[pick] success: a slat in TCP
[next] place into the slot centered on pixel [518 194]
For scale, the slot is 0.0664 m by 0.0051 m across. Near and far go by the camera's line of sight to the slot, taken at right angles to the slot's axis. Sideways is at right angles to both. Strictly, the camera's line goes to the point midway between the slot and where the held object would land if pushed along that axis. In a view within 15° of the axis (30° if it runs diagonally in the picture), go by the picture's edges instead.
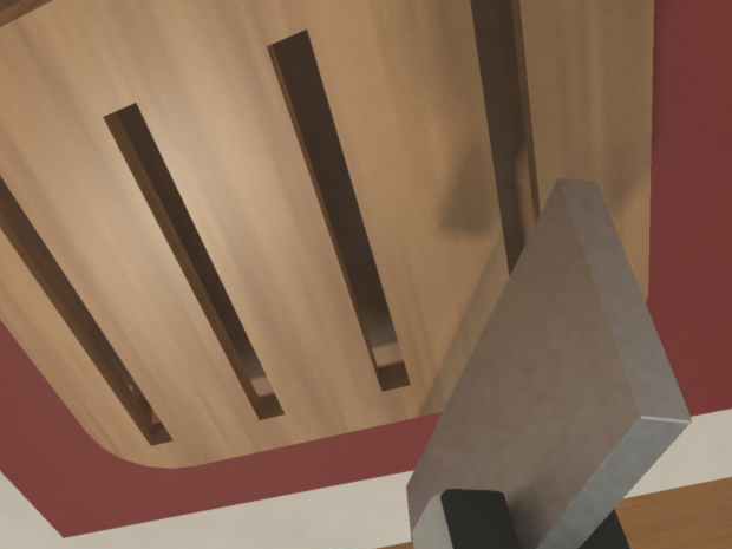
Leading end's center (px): [480, 365]
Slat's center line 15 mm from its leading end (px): [494, 439]
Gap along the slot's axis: 9 mm
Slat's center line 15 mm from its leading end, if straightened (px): [500, 438]
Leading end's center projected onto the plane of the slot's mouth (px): [469, 325]

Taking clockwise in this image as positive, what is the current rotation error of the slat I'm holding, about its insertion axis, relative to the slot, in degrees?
+26°

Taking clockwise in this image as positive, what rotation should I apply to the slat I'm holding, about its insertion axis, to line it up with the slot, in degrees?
-26°

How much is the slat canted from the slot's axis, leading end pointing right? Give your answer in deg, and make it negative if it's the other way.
3

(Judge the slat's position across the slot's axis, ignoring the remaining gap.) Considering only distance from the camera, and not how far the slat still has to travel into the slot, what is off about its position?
It is too far from the camera
